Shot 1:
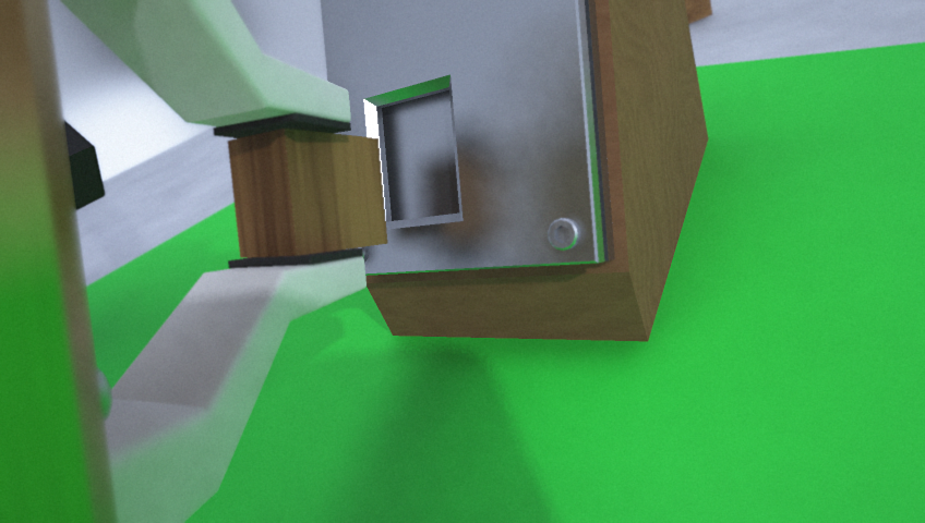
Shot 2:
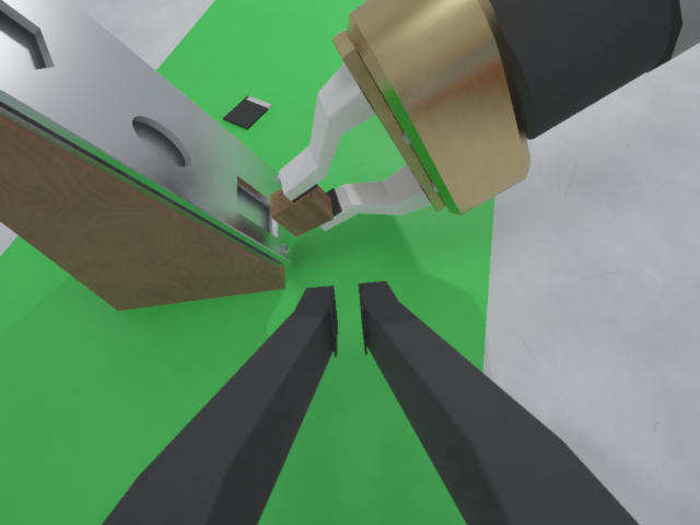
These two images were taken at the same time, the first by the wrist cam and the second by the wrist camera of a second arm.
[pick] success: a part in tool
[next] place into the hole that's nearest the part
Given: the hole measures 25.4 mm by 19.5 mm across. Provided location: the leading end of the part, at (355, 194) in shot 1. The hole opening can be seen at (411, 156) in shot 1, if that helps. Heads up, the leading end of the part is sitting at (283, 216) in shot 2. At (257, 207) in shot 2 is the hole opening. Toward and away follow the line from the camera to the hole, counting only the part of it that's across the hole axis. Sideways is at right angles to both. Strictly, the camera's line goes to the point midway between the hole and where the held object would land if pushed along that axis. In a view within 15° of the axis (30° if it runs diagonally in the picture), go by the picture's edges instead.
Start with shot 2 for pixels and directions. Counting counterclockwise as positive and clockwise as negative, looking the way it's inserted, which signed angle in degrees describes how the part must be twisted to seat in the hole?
2°

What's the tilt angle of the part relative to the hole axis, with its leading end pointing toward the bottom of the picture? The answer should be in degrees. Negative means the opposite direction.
-1

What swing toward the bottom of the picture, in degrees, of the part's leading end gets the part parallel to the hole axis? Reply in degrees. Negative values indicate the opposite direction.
1

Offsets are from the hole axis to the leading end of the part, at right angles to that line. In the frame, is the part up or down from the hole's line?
It's down from the line in the frame.

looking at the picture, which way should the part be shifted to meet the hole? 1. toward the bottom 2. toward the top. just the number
2

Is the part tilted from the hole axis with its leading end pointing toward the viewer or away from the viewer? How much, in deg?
Toward, 2°

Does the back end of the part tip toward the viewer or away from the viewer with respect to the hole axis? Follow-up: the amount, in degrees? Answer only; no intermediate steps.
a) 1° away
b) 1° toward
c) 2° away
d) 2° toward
c
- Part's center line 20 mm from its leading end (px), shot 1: (275, 196)
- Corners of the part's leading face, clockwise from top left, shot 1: (324, 147), (378, 138), (387, 243), (334, 246)
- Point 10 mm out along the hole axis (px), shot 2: (272, 198)
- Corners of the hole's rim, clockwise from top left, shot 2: (239, 180), (273, 205), (275, 233), (239, 210)
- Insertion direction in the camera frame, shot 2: [-0.84, 0.37, 0.39]
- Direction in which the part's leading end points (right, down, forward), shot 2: [-0.86, 0.37, 0.35]
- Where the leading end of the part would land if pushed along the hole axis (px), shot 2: (268, 224)
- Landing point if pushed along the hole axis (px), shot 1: (388, 195)
